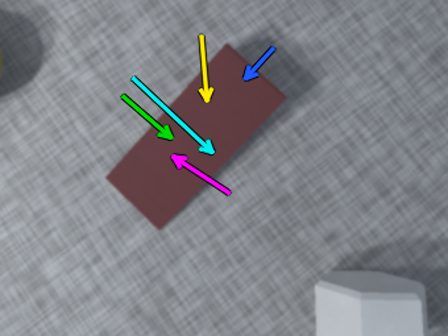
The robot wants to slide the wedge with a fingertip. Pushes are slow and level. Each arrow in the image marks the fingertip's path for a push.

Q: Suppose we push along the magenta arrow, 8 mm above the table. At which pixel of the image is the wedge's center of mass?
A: (208, 120)

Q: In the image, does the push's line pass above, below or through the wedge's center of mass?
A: Below it

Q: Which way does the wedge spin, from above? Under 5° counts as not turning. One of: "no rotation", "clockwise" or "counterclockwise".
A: clockwise
